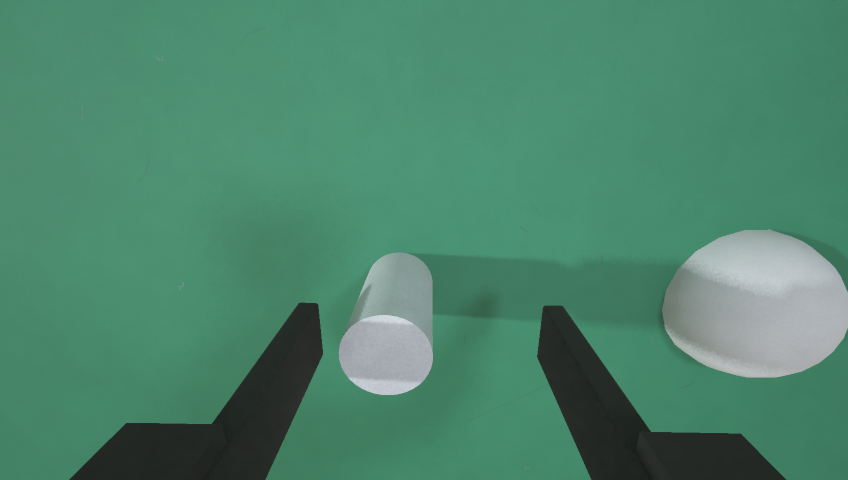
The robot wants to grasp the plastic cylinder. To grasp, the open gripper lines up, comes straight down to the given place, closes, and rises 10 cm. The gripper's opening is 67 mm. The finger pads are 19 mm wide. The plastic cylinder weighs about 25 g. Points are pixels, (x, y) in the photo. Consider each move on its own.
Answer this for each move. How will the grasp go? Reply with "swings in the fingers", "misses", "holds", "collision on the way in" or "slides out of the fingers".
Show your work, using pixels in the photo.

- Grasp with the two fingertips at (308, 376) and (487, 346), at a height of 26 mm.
Way in: clear.
The fingers overlap it by 23 mm from their tips.
They meet a corner or a slope.
That's too steep for friction to hold.
Answer: slides out of the fingers

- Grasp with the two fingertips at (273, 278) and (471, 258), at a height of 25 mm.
Way in: clear.
The fingers overlap it by 24 mm from their tips.
They meet a corner or a slope.
That's too steep for friction to hold.
Answer: slides out of the fingers
